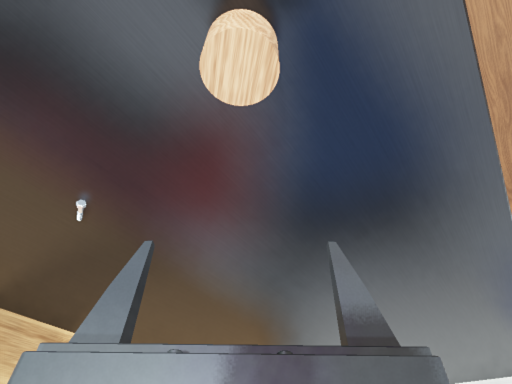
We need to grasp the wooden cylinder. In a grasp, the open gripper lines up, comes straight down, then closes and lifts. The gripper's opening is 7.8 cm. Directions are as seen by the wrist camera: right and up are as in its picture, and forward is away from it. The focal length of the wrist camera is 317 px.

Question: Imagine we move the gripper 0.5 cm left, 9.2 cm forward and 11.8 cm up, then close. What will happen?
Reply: It's held firmly, and lifts cleanly.

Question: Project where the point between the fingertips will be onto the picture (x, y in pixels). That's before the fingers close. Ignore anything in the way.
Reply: (239, 63)

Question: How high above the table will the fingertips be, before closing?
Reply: 2.6 cm

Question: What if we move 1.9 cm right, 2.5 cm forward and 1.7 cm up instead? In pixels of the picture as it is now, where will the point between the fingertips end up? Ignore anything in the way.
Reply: (278, 203)

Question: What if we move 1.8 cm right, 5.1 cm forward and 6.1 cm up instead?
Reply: (274, 129)
